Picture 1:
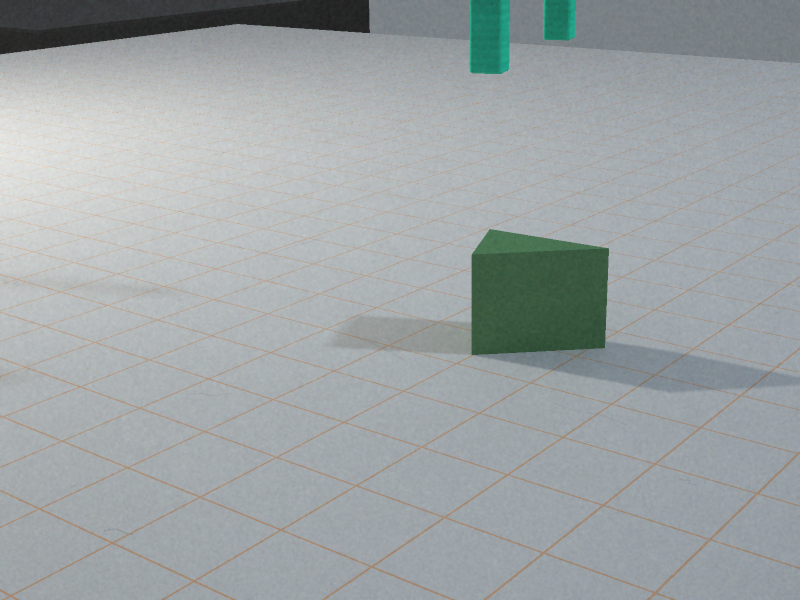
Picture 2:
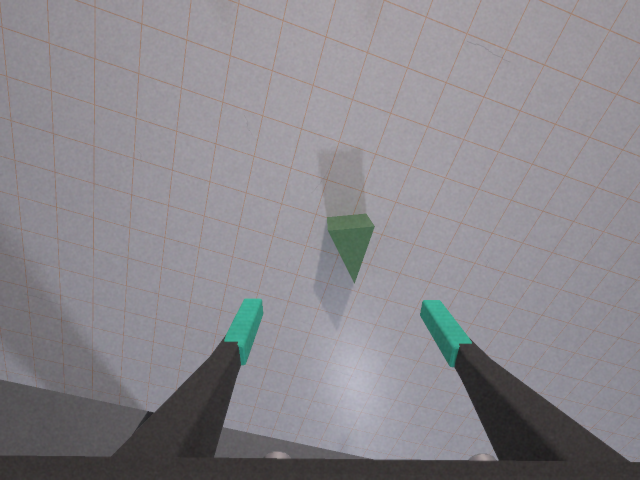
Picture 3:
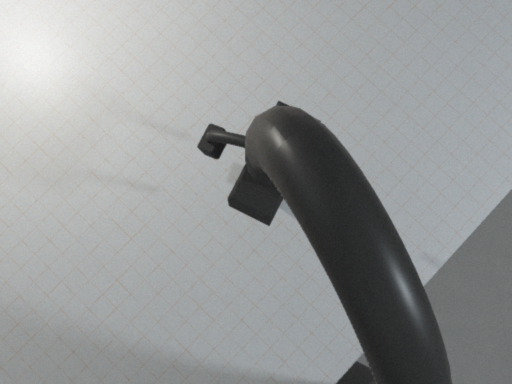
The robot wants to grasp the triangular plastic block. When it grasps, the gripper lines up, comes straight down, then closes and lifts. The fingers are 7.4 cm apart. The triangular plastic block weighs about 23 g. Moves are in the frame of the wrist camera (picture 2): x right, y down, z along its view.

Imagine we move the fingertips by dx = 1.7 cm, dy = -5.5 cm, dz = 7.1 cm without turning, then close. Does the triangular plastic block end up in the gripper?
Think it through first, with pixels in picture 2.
Open fingertips: (307, 207) and (406, 208)
Their height above the table: 1.6 cm
Way in: clear.
Between the pads: nothing. They close 0.5 cm to the side of it.
Answer: No.

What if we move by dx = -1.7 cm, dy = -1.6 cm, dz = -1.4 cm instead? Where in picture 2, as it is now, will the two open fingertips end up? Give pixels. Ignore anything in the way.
(215, 277) and (393, 279)

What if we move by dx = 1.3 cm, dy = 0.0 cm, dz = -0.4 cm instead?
(289, 309) and (453, 310)
